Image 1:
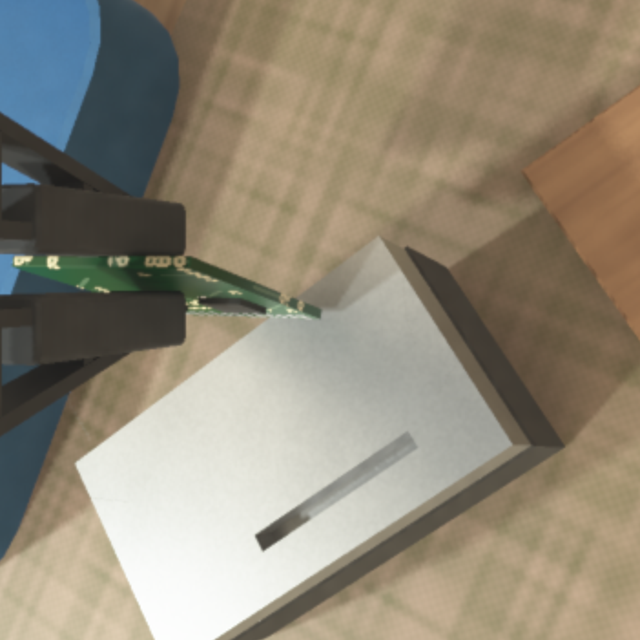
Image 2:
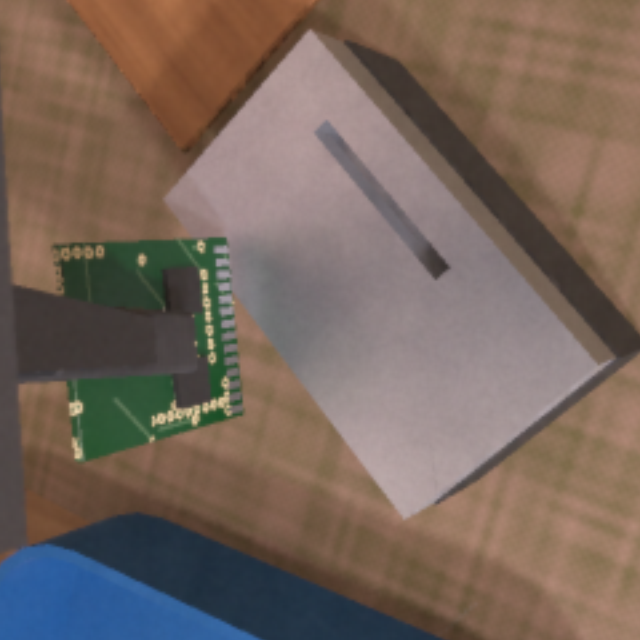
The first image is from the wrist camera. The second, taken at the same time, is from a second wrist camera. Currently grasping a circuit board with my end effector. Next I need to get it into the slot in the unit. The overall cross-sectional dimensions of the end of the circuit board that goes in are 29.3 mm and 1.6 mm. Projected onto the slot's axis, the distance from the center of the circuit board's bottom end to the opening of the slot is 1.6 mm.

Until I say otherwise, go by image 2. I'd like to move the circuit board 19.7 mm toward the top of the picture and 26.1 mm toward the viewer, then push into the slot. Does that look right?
Not yet. Swing the circuit board's back end 3° toward the viewer, pivoting on its leading end. Roll it 37° anticlockwise, as seen from its back end. Then make that move, and slide it straight in.
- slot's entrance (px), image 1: (333, 492)
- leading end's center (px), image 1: (241, 311)
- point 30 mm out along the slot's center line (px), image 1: (241, 500)
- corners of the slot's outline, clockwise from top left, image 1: (253, 535), (408, 430), (418, 447), (262, 552)
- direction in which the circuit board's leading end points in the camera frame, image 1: [0.45, 0.20, 0.87]
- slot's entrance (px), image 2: (379, 198)
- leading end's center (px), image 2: (232, 326)
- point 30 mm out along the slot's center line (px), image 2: (283, 187)
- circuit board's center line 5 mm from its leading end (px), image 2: (214, 329)
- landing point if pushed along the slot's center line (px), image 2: (237, 326)
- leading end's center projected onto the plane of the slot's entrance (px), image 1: (246, 313)
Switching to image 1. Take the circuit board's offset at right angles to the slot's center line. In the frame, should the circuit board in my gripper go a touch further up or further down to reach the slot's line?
down
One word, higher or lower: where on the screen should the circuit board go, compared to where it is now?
lower
